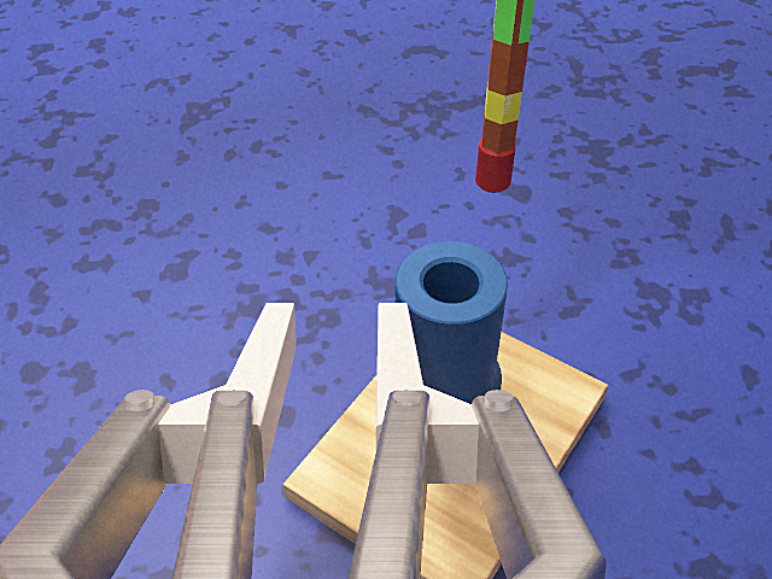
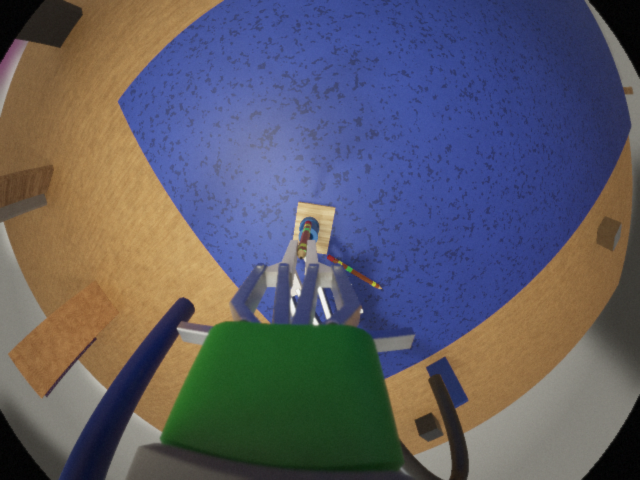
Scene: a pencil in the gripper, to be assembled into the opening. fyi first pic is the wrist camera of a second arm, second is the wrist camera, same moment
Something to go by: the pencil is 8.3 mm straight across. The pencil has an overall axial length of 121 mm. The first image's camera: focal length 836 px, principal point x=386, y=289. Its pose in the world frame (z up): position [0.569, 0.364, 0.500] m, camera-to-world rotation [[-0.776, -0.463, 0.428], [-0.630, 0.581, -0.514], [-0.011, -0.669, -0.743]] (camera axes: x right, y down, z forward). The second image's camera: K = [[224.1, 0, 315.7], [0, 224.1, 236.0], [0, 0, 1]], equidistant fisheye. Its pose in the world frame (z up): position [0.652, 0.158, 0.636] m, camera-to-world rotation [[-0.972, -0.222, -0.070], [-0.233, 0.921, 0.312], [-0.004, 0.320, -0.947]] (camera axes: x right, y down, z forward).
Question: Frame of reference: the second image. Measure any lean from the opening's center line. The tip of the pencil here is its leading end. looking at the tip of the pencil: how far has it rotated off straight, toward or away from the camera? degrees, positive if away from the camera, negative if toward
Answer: +3°
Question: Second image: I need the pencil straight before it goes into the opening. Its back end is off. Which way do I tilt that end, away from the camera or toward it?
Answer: Away from the camera.
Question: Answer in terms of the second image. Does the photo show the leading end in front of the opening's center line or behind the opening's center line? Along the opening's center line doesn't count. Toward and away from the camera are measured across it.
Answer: in front
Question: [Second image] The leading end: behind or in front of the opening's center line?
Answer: in front
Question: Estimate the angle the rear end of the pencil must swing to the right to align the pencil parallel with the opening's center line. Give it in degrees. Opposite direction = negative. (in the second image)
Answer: +1
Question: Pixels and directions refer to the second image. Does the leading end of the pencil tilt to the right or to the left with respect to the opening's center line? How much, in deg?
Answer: right, 1°
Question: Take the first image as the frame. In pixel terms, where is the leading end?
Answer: x=492, y=184
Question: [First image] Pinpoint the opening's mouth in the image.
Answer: x=451, y=279
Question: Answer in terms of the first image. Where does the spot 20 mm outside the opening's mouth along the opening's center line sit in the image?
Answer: x=455, y=216
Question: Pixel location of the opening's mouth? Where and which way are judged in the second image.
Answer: x=308, y=237
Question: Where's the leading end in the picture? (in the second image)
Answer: x=308, y=223
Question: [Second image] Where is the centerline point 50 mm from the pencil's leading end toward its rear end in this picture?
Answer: x=306, y=234
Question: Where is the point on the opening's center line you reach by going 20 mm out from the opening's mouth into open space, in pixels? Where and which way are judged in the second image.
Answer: x=307, y=242
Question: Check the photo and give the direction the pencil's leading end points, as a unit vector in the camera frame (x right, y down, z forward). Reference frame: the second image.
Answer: [0.01, -0.26, 0.96]
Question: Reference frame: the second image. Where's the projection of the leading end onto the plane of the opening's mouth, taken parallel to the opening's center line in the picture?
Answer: x=308, y=221
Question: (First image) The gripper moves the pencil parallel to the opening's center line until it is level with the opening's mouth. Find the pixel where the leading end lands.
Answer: x=488, y=221
